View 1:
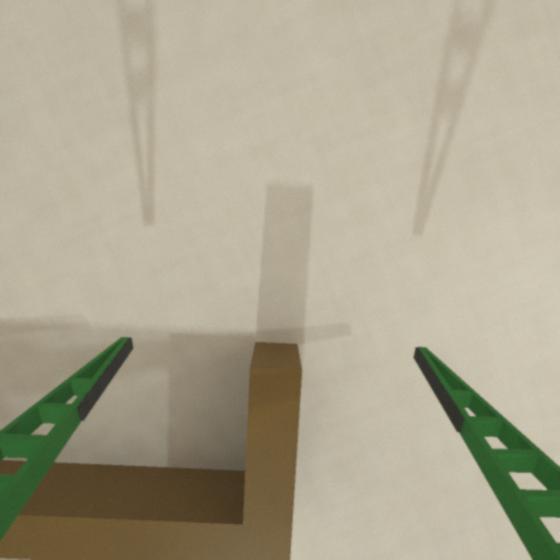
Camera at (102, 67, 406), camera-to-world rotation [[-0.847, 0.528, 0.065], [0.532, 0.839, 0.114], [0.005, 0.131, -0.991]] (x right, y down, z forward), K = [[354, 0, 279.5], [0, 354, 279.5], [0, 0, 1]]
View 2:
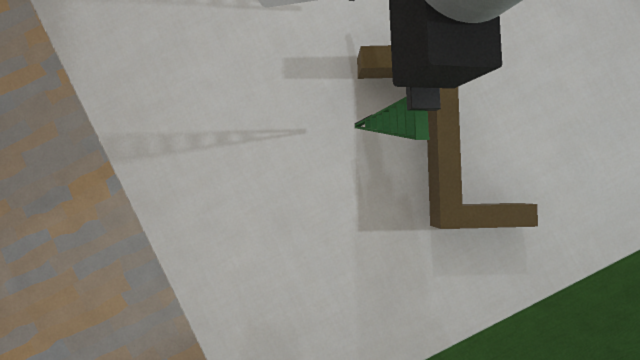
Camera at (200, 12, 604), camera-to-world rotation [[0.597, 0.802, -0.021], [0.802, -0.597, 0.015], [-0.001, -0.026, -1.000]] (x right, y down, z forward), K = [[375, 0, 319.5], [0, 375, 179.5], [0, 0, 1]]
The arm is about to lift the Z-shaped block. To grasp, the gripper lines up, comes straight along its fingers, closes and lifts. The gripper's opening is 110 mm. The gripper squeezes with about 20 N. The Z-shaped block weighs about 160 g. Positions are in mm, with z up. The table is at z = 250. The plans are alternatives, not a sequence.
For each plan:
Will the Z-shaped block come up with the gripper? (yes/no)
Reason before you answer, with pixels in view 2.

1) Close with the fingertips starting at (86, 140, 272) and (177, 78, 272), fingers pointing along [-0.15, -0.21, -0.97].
Open fingertips: (359, 2) and (365, 124)
Their height above the table: 22 mm
Way in: clear.
The fingers overlap it by 10 mm from their tips.
Width at the pads: 18 mm
Once gripped, the pads press on it head-on.
Weight: about 160 g
Center of mass: (442, 138)
The pads can hold that.
Answer: yes

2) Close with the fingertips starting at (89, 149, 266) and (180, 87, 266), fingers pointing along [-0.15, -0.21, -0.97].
Open fingertips: (368, 2) and (373, 121)
Their height above the table: 16 mm
Way in: clear.
The fingers overlap it by 17 mm from their tips.
Width at the pads: 18 mm
Once gripped, the pads press on it head-on.
Weight: about 160 g
Center of mass: (442, 138)
The pads can hold that.
Answer: yes

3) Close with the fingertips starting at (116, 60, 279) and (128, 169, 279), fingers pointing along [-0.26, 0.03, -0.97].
Open fingertips: (306, 78) and (415, 15)
Their height above the table: 29 mm
Way in: clear.
The fingers overlap it by 3 mm from their tips.
They meet a corner or a slope.
That's too steep for friction to hold.
Answer: no

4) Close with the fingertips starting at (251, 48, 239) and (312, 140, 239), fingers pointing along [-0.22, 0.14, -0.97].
Open fingertips: (381, 209) and (494, 203)
Their height above the table: -11 mm
Way in: a finger hits the Z-shaped block at (520, 221).
Answer: no

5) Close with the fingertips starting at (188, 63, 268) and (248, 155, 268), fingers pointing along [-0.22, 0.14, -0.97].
Open fingertips: (357, 144) and (480, 137)
Their height above the table: 18 mm
Way in: clear.
The fingers overlap it by 15 mm from their tips.
Width at the pads: 19 mm
Once gripped, the pads press on it head-on.
Weight: about 160 g
Center of mass: (442, 138)
The pads can hold that.
Answer: yes
